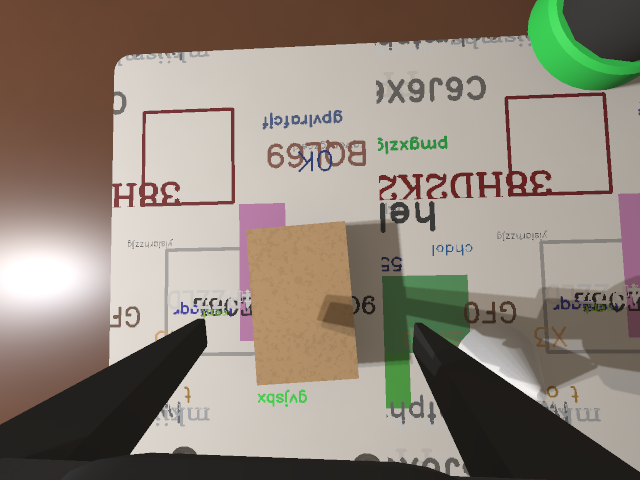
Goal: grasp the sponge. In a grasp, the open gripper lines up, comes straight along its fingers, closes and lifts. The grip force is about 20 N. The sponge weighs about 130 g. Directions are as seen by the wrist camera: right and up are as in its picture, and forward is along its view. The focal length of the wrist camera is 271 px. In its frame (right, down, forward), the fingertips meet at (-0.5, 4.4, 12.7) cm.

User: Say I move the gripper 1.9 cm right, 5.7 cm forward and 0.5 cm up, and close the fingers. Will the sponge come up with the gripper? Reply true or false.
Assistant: false

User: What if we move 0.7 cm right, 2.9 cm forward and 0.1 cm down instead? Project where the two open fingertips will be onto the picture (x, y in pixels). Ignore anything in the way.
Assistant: (239, 317) and (408, 320)

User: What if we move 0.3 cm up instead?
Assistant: (206, 325) and (413, 329)

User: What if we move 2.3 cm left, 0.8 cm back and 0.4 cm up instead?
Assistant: (147, 329) and (365, 333)

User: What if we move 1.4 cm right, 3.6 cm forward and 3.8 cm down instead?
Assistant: (254, 373) and (416, 377)

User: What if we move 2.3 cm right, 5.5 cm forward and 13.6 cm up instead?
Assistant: (273, 103) and (418, 101)

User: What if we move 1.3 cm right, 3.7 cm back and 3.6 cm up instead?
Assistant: (198, 262) and (493, 265)
